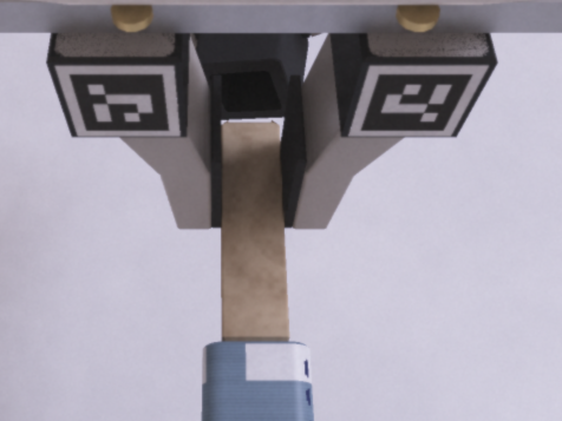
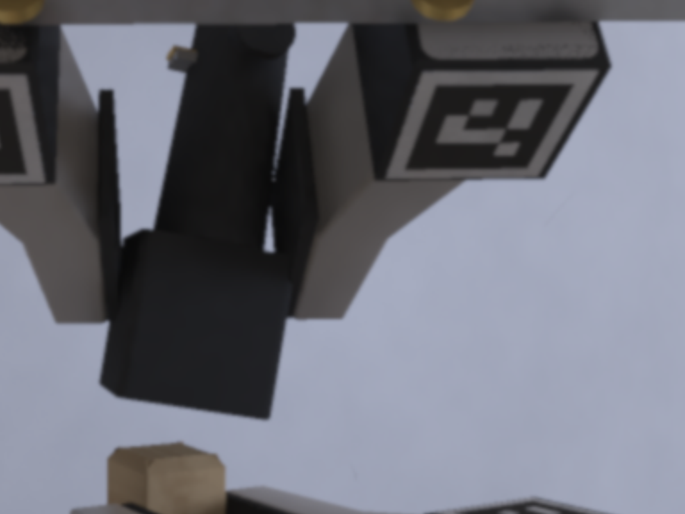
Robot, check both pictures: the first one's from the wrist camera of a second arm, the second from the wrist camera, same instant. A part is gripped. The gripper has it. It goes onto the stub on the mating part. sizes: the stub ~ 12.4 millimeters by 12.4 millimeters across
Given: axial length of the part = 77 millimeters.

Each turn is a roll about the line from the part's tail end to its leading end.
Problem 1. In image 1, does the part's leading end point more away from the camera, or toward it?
Toward
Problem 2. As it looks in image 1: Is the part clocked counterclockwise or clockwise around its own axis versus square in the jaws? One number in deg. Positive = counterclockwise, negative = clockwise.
-9
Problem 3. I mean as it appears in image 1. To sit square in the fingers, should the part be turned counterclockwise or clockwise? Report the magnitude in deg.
9° counterclockwise
